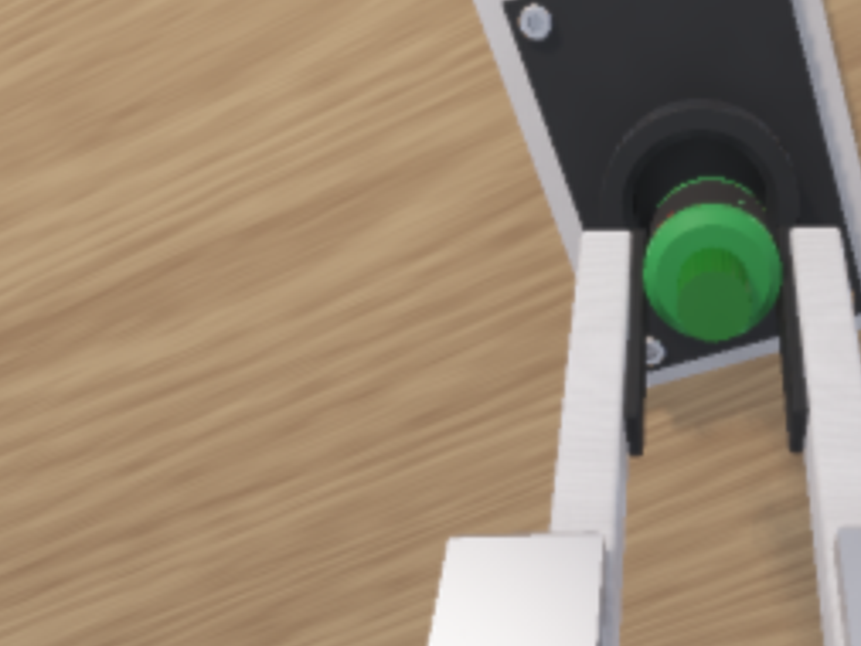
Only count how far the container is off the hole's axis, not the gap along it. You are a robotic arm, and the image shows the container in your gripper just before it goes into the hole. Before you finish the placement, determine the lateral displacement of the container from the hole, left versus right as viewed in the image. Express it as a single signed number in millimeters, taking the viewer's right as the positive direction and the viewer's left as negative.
+1.9 mm
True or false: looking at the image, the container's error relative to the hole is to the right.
True
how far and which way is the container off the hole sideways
1.9 mm right
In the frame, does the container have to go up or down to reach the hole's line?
It has to go up in the frame.
